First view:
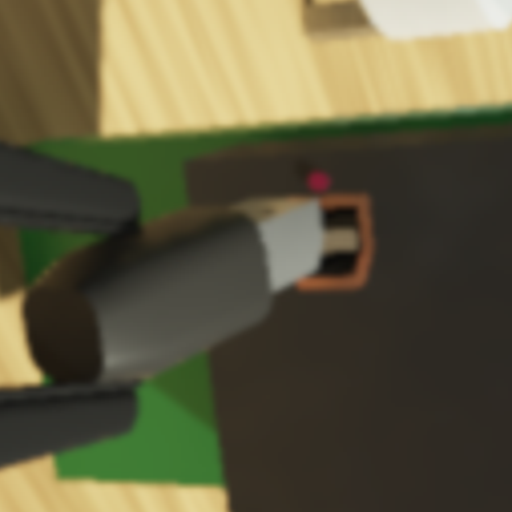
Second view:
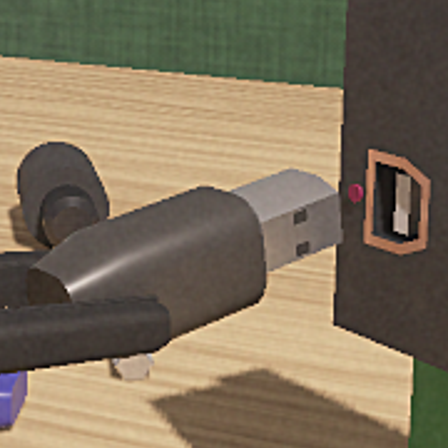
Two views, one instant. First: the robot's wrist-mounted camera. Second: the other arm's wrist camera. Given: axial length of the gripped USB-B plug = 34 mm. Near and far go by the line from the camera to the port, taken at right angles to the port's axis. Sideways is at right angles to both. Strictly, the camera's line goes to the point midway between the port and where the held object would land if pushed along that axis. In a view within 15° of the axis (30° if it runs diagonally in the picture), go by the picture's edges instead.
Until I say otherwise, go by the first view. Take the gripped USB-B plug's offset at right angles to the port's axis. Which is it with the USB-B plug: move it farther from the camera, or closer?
Move it farther from the camera, 1 mm.
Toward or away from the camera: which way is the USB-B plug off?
Toward the camera
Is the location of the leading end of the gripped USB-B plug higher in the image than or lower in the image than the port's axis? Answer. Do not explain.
higher
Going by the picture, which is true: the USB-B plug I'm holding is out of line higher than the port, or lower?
higher
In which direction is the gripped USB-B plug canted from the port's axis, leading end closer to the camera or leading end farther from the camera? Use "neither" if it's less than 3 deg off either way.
closer
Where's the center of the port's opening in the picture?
x=325, y=242
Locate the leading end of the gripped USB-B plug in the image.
x=290, y=233
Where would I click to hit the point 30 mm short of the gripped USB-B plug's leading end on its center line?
x=95, y=320
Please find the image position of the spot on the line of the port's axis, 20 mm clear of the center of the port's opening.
x=243, y=283
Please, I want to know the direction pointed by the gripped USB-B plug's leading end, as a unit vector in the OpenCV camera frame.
[0.57, -0.28, 0.77]
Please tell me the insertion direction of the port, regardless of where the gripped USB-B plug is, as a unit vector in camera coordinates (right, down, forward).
[0.44, -0.23, 0.87]
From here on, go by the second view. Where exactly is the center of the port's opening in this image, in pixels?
x=396, y=205
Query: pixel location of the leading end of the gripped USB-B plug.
x=318, y=209
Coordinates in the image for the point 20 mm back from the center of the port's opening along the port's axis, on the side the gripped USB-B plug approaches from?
x=247, y=228
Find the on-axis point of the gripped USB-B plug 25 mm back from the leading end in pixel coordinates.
x=129, y=283
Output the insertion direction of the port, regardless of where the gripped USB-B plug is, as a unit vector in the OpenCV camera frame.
[0.83, -0.12, 0.55]
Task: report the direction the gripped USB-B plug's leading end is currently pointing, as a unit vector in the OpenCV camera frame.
[0.79, -0.30, 0.54]
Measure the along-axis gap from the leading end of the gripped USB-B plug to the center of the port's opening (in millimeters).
9 mm
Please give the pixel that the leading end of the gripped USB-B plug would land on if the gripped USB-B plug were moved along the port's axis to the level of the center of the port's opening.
x=380, y=199
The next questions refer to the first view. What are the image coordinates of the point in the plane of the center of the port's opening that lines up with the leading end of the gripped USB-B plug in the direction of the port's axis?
x=323, y=218
